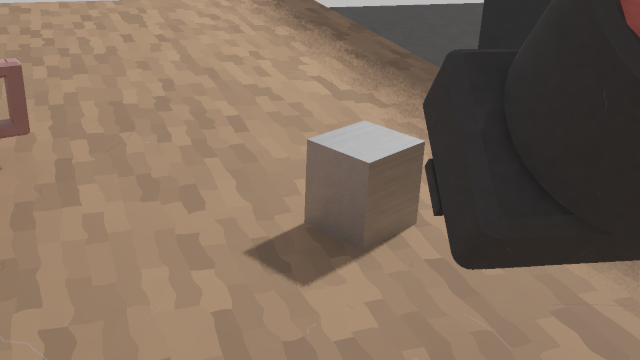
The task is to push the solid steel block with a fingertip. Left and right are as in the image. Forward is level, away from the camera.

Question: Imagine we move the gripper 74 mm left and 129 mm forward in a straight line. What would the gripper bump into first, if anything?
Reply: The solid steel block
